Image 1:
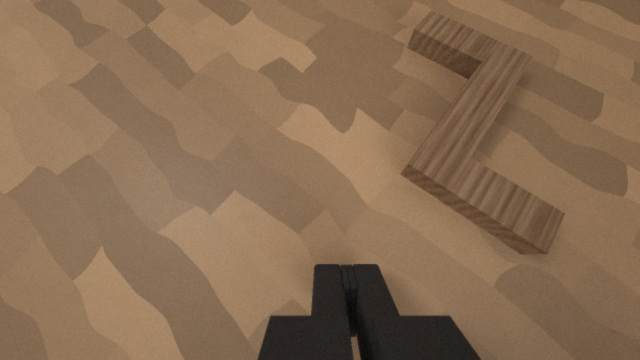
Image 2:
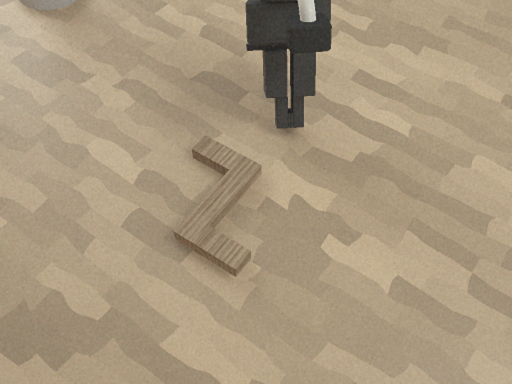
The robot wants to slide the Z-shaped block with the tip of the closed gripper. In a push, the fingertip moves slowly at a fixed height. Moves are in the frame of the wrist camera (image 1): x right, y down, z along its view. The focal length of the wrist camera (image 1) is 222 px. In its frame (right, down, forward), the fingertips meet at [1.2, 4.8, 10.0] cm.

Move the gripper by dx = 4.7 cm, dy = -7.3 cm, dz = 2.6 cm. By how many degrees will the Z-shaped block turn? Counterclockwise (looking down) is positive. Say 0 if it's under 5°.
-6

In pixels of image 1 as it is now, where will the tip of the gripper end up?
[423, 136]

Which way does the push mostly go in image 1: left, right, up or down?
up

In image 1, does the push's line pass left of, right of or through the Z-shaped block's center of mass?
Left of it
